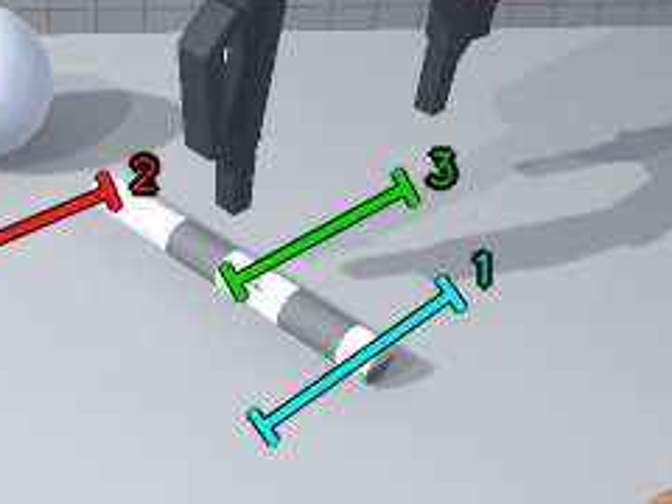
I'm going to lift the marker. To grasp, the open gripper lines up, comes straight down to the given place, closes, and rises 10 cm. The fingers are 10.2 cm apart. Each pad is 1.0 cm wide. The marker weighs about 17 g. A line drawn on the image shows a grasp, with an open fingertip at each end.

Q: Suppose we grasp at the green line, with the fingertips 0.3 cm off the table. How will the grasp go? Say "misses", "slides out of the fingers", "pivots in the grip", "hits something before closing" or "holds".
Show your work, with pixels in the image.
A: Open fingertips: (233, 281) and (405, 187)
Way in: a finger hits the marker at (225, 250).
Answer: hits something before closing
